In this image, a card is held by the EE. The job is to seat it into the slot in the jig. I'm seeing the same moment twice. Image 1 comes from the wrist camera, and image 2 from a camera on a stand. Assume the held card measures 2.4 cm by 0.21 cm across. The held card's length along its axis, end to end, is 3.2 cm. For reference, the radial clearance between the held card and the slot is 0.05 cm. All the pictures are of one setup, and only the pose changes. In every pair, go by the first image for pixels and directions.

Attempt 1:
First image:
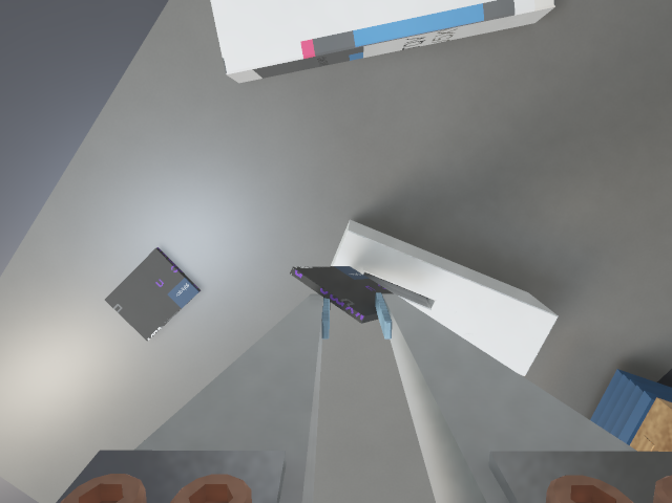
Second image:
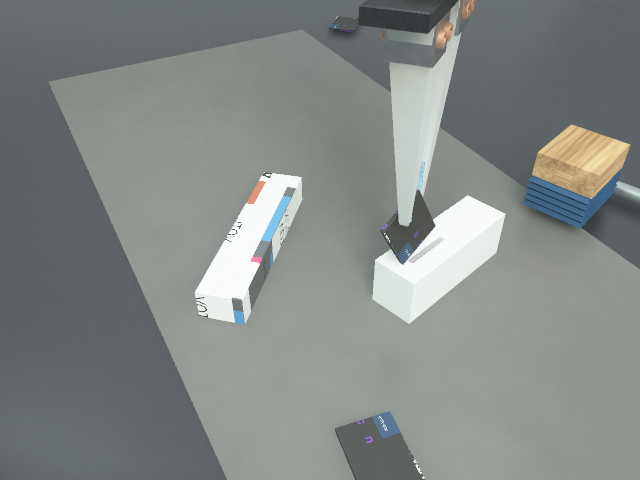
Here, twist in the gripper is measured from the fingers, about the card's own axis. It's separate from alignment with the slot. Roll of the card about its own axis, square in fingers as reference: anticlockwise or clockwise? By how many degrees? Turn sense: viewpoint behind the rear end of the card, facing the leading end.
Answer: 29 degrees clockwise
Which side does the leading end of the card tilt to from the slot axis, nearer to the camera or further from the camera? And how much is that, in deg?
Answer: 19 degrees further
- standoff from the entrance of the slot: 0.0071 m

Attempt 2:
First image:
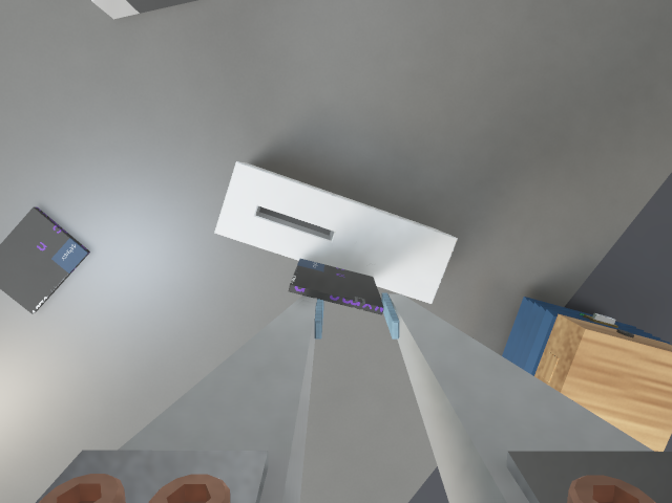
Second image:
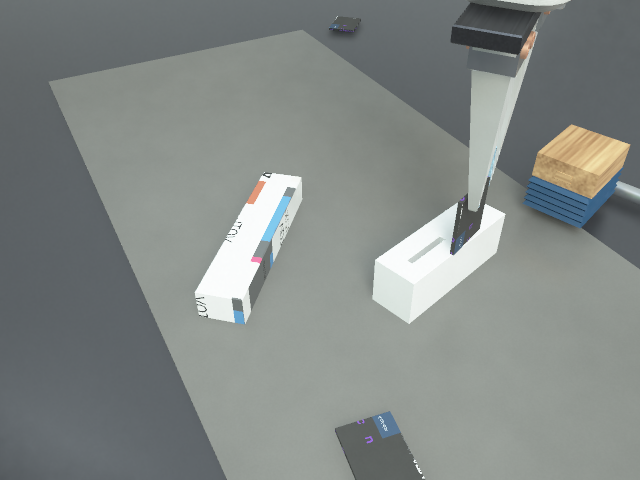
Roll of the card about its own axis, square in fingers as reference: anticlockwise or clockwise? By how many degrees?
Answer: 15 degrees clockwise
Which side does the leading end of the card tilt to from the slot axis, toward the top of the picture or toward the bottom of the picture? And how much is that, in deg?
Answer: 0 degrees
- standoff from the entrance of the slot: 0.0009 m

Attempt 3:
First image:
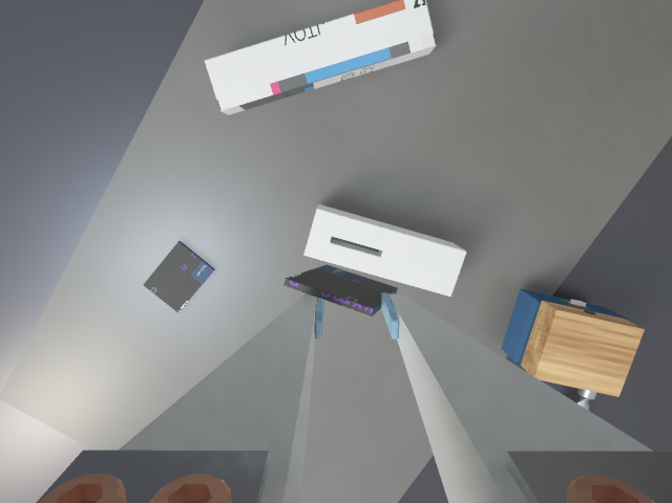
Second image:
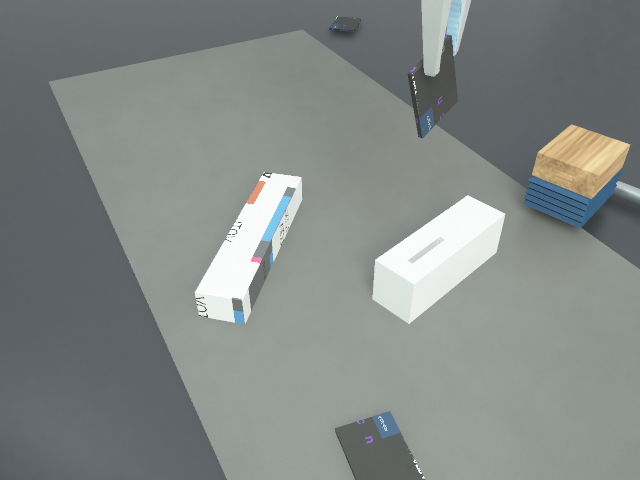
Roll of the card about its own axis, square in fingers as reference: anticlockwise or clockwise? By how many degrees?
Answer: 16 degrees clockwise
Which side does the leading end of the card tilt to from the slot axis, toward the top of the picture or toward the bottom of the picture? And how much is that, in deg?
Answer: 6 degrees down
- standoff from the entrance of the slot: 0.0695 m

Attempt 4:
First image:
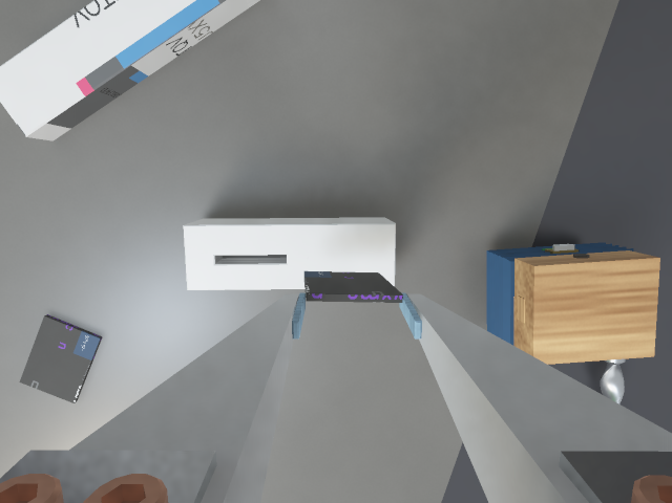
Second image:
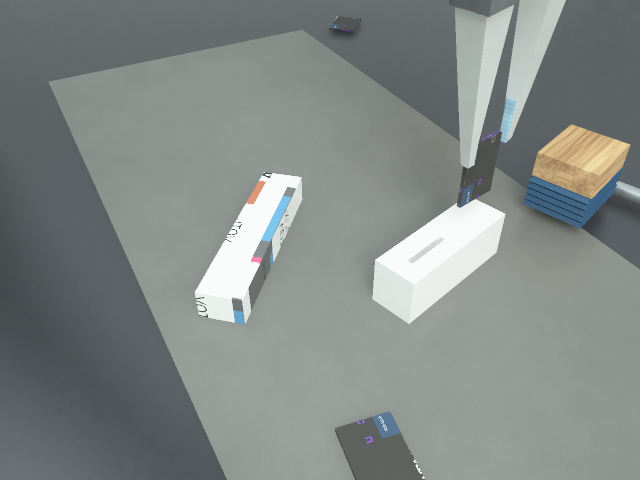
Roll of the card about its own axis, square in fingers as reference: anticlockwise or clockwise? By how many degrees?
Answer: 2 degrees clockwise
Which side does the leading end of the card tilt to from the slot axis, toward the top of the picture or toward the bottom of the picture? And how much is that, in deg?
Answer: 2 degrees down
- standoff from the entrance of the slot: 0.0153 m

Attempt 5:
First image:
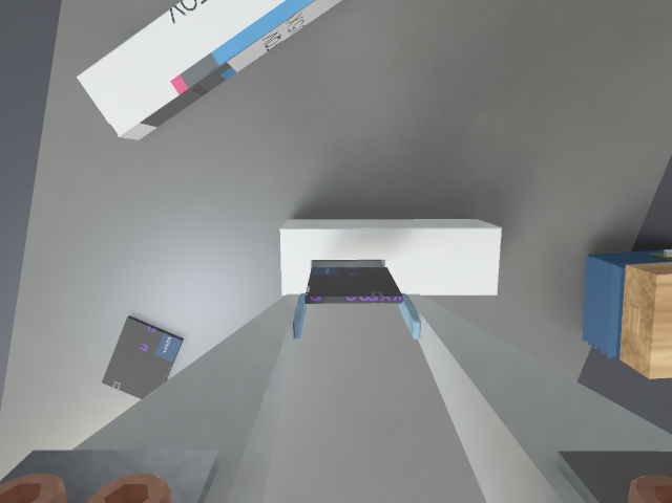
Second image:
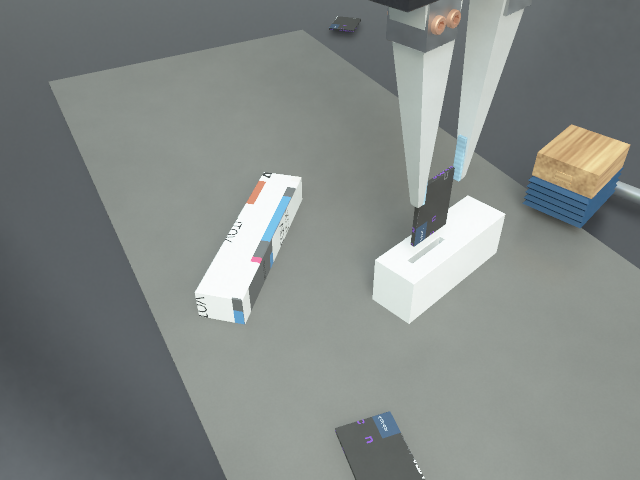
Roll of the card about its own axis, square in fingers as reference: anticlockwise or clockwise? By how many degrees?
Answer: 0 degrees
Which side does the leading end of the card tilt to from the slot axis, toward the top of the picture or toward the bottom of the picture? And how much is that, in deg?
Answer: 0 degrees
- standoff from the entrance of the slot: 0.0090 m
